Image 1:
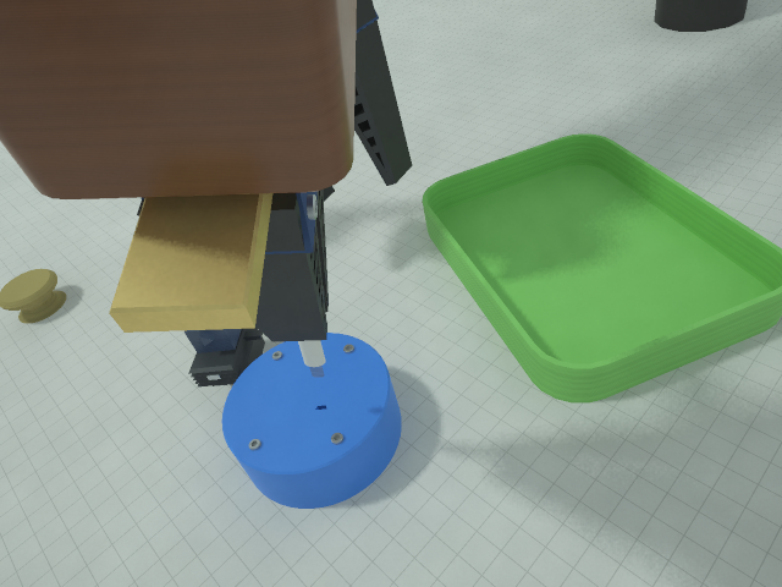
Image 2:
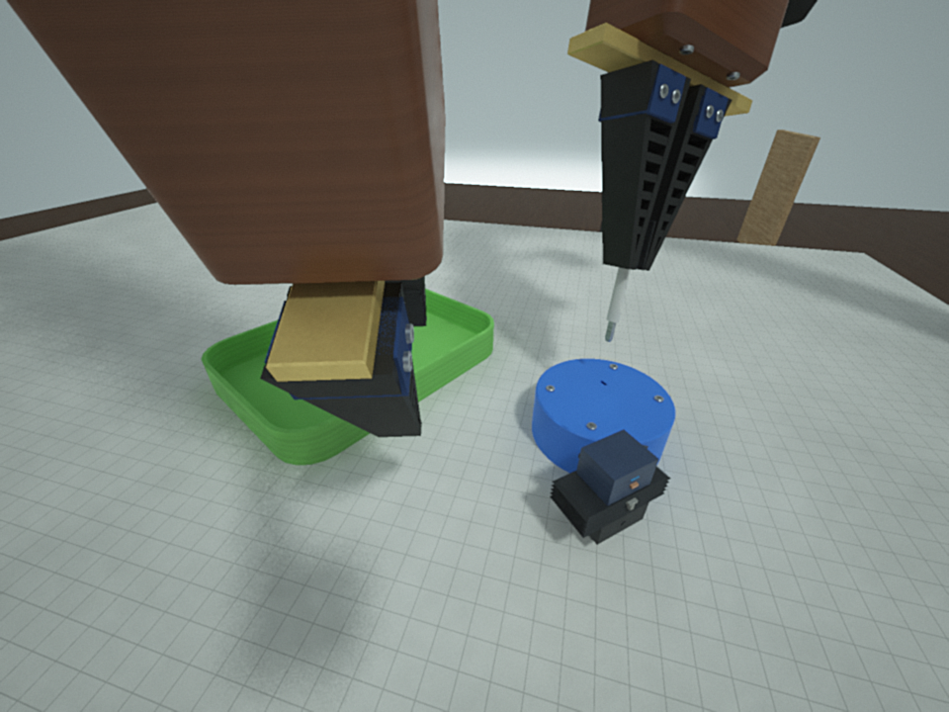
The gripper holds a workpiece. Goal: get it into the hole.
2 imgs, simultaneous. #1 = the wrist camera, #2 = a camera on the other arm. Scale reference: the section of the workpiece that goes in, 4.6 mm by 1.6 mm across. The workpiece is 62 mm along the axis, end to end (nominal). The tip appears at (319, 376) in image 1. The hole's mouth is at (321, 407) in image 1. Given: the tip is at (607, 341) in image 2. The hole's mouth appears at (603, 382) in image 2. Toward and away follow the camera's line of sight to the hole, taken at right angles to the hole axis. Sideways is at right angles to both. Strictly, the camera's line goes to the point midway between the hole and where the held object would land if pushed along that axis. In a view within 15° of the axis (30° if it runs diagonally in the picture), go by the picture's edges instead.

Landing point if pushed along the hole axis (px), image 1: (334, 412)
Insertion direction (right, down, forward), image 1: [0.18, 0.72, 0.67]
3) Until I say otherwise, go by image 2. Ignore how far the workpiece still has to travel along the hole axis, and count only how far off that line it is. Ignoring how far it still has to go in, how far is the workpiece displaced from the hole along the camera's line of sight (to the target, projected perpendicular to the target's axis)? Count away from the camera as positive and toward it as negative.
+6.1 mm
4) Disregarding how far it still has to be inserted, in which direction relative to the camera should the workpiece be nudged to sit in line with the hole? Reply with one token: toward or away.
toward
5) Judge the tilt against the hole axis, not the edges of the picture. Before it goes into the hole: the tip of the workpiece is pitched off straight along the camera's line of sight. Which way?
Toward the lens
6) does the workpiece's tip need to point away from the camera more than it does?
yes
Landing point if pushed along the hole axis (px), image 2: (599, 375)
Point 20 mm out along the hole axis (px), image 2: (610, 352)
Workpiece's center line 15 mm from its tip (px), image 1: (313, 356)
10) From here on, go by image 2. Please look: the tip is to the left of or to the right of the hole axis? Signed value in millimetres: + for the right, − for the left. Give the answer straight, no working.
-2.6
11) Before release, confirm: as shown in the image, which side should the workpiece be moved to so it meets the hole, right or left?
Right
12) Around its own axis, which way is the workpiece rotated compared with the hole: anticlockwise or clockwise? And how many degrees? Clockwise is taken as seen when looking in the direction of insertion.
Unclear from this view: somewhere between 12 degrees clockwise and 20 degrees anticlockwise. A closer look or another angle would help.
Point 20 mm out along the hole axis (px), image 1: (307, 376)
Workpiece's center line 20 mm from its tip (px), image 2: (616, 304)
